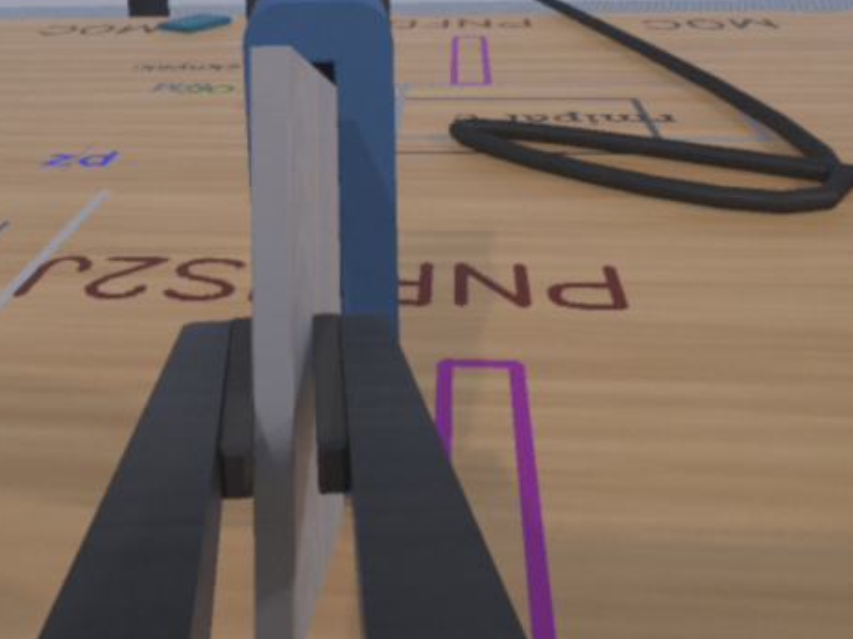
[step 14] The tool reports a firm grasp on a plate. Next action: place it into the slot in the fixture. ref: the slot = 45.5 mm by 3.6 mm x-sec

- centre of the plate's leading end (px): (326, 296)
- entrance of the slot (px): (325, 247)
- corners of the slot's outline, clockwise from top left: (303, 63), (334, 62), (346, 416), (317, 417)
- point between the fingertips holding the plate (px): (286, 335)
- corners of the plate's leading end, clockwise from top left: (309, 88), (336, 88), (343, 513), (315, 513)
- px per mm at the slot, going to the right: 8.3
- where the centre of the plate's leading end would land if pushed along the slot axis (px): (325, 247)
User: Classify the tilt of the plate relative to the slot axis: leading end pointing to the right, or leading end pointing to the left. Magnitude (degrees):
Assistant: 7° right
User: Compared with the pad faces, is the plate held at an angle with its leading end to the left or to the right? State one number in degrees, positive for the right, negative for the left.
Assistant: +7
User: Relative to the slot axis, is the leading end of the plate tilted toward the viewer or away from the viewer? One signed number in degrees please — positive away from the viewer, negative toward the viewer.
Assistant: +20
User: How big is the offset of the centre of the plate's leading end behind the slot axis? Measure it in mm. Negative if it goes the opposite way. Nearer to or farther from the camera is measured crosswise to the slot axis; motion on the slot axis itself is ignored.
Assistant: 0.0
